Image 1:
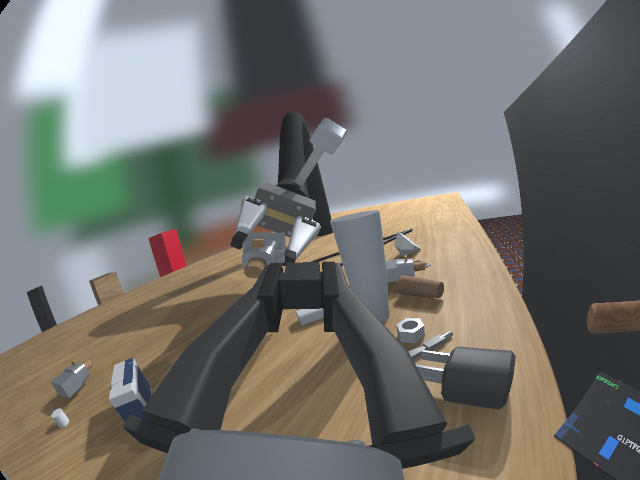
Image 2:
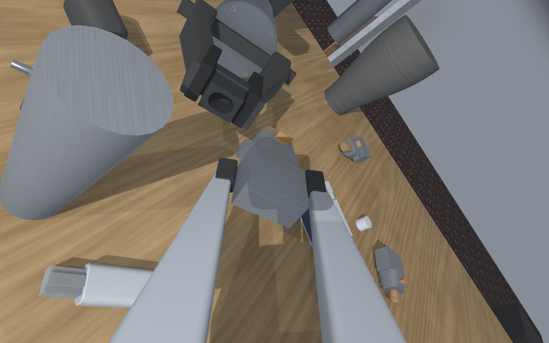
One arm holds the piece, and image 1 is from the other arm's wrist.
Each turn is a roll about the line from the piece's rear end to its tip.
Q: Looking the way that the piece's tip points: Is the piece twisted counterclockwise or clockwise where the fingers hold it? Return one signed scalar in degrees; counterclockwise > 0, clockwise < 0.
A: -21
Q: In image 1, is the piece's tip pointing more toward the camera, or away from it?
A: toward
